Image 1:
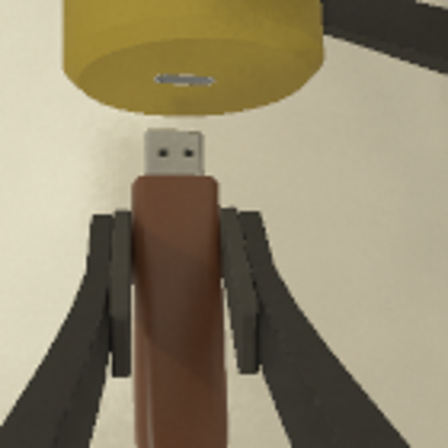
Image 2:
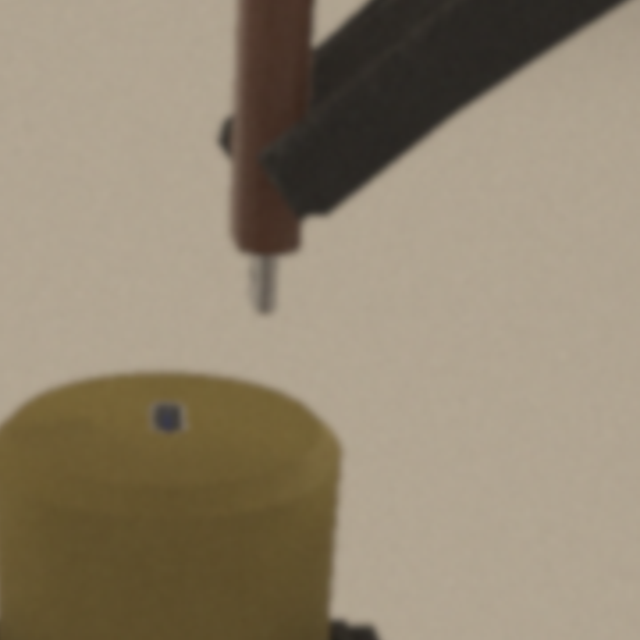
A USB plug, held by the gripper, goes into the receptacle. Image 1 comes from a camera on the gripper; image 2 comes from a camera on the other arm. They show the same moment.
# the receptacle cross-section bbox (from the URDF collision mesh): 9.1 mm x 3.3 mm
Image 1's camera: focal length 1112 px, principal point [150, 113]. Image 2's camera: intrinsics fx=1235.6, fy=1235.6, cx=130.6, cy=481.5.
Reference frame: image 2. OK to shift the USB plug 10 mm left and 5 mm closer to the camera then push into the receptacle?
Yes. It's already straight, so go ahead.
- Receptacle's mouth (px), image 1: [184, 79]
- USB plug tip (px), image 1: [173, 132]
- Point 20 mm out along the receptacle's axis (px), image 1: [188, 207]
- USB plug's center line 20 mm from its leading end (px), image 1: [177, 275]
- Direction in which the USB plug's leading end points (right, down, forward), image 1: [-0.02, -0.95, 0.31]
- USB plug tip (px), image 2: [261, 305]
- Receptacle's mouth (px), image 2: [167, 417]
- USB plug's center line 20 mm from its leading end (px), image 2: [269, 123]
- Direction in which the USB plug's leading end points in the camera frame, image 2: [0.00, 0.91, 0.40]
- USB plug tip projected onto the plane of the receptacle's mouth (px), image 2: [257, 403]
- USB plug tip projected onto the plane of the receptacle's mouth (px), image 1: [171, 52]
